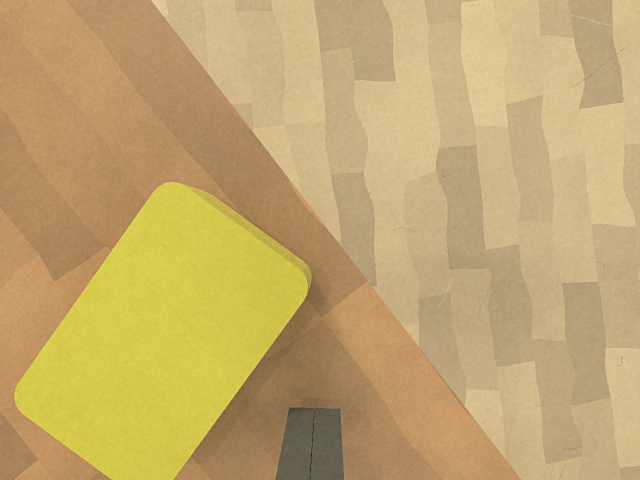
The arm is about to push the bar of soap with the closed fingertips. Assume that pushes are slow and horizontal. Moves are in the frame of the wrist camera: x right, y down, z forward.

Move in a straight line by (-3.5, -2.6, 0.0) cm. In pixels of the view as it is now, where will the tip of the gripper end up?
(217, 358)

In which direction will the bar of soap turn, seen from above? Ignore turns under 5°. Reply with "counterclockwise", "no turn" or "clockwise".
no turn

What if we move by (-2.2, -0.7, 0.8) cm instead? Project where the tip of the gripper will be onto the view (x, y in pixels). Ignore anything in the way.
(256, 401)
